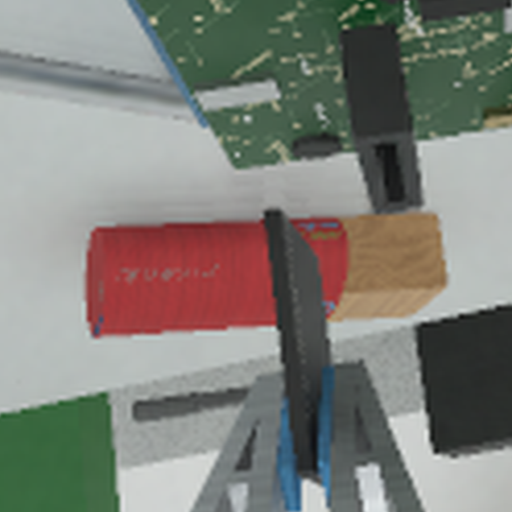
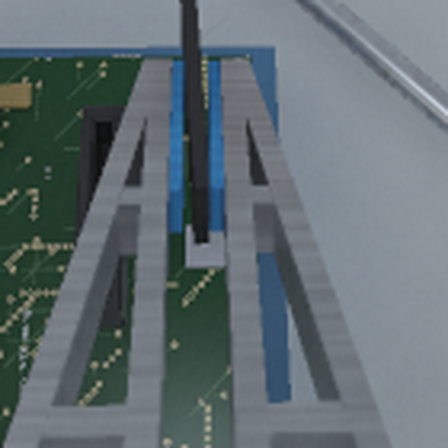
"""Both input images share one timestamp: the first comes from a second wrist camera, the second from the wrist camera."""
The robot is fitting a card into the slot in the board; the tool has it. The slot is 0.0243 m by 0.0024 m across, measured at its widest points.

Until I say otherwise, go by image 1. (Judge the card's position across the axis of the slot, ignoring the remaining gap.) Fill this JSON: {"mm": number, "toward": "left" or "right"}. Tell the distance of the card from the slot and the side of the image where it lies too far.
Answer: {"mm": 13, "toward": "left"}

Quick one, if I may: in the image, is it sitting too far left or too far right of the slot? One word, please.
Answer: left

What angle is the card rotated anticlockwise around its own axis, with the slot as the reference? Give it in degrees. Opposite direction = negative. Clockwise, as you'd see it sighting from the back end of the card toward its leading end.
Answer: +4

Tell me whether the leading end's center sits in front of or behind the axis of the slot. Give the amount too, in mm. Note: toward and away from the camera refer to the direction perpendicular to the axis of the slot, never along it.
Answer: behind, 7 mm

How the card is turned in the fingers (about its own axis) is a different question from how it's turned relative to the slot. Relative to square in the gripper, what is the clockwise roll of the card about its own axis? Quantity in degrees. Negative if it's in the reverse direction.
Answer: -4
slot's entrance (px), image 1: (391, 177)
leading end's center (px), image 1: (292, 234)
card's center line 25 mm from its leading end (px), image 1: (317, 427)
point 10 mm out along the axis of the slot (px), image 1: (403, 255)
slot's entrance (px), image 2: (100, 204)
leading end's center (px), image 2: (195, 156)
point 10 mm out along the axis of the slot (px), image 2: (94, 187)
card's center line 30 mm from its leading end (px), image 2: (194, 90)
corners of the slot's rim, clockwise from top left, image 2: (95, 119), (112, 119), (104, 296), (87, 296)
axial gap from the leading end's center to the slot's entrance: 3 mm
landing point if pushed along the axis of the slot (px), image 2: (195, 162)
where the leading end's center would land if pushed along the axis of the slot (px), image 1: (289, 208)
